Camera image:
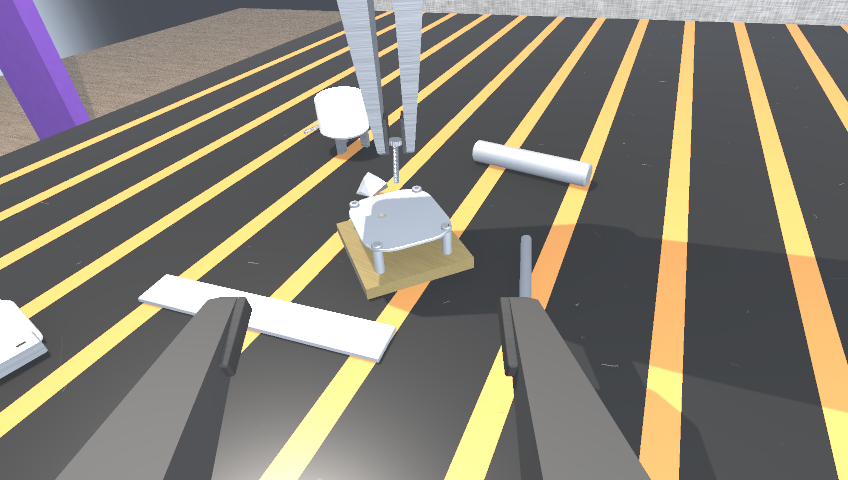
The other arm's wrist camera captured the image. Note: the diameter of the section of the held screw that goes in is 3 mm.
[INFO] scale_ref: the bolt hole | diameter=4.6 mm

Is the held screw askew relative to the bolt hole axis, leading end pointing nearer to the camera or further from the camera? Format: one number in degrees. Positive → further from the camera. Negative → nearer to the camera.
-1
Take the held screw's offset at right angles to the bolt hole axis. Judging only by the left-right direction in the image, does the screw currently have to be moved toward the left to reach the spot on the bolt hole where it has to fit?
Yes
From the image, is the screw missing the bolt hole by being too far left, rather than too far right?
No
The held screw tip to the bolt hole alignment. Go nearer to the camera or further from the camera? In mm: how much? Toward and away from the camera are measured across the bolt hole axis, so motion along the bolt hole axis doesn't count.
nearer, 7 mm
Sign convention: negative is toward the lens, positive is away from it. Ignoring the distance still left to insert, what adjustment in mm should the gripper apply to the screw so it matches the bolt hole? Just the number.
-7
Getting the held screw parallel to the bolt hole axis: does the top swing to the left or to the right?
left
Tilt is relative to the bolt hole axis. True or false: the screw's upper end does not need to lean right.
true
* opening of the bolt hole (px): (382, 215)
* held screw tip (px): (396, 182)
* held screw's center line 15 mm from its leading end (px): (395, 157)
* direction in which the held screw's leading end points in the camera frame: [-0.01, 0.83, 0.56]
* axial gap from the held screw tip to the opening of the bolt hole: 16 mm
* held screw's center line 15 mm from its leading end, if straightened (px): (393, 157)
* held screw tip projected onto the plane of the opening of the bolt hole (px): (398, 207)
